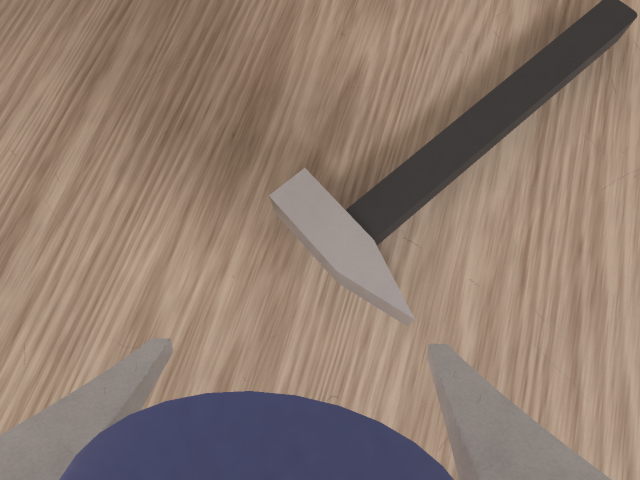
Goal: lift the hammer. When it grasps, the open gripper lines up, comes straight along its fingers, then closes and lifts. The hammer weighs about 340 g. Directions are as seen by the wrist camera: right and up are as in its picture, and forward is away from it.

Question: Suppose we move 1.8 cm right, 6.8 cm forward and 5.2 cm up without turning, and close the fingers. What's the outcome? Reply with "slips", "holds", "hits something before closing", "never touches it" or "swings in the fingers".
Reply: never touches it
